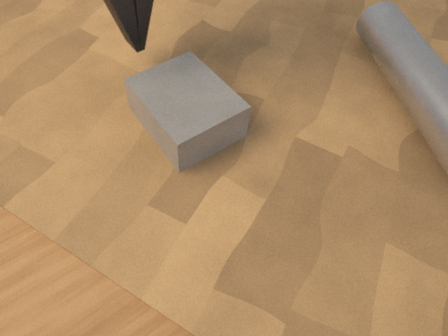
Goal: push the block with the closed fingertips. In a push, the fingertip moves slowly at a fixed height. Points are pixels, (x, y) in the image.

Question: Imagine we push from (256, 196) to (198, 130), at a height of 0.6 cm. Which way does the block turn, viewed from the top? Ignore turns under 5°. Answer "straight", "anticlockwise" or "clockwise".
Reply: straight
